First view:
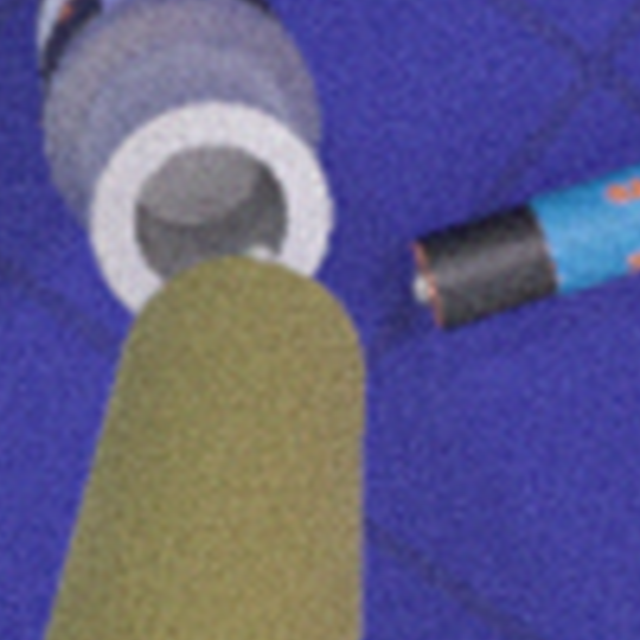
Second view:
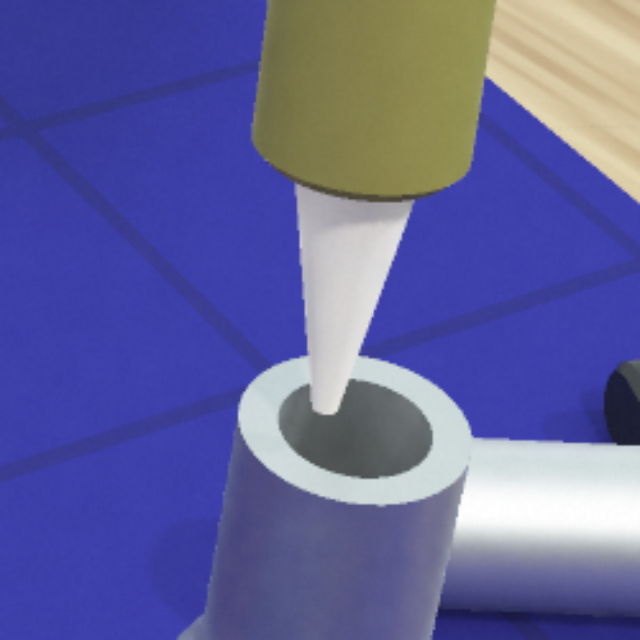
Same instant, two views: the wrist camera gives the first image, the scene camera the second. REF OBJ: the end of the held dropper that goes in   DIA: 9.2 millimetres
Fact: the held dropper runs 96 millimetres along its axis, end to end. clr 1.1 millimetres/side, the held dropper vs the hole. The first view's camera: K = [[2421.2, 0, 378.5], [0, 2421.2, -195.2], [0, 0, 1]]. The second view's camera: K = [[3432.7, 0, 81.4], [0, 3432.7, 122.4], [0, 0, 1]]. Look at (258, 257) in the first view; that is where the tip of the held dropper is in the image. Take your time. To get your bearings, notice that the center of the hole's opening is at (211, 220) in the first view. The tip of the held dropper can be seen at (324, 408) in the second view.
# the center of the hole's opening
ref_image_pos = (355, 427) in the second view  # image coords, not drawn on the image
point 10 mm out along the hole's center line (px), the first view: (223, 259)
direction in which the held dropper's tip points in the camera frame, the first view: [0.00, -0.16, 0.99]
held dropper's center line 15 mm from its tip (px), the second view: (351, 220)
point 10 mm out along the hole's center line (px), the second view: (376, 318)
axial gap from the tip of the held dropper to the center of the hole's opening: 3.3 mm
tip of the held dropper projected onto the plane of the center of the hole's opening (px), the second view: (318, 444)
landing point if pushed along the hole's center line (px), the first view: (253, 244)

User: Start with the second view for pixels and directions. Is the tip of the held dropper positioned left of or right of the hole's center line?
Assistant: left

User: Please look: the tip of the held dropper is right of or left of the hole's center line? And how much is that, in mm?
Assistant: 2.4 mm left

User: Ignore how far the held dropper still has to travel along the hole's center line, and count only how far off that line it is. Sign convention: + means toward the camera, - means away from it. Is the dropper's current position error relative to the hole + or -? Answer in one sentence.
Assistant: The error is +.

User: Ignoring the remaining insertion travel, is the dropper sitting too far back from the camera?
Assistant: No.

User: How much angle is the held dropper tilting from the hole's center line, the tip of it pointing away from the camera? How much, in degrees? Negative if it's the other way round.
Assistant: -9

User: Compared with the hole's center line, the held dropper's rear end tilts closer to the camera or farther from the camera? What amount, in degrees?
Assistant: 9° farther

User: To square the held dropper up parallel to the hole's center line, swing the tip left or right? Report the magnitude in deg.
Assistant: 2° left

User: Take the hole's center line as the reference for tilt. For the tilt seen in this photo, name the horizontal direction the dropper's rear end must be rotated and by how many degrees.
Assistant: Right, 2°

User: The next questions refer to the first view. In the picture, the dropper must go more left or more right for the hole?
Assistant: More left
